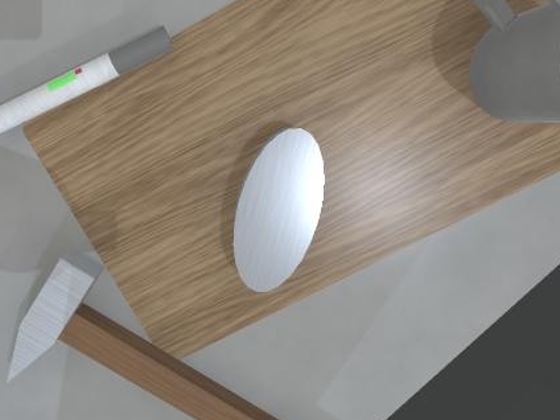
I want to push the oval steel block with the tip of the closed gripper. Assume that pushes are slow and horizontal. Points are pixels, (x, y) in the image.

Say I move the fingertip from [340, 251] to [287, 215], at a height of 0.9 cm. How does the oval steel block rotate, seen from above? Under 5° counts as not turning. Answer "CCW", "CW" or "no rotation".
no rotation
